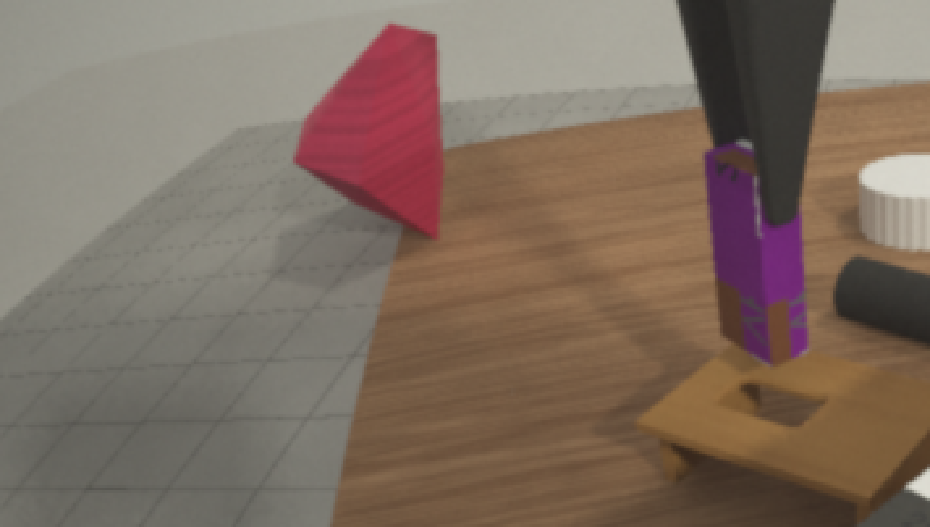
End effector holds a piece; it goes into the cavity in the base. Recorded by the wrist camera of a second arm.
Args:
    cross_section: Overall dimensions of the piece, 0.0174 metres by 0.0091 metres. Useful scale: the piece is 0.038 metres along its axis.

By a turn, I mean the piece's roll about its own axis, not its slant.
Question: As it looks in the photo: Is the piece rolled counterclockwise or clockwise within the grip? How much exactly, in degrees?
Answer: counterclockwise, 12°
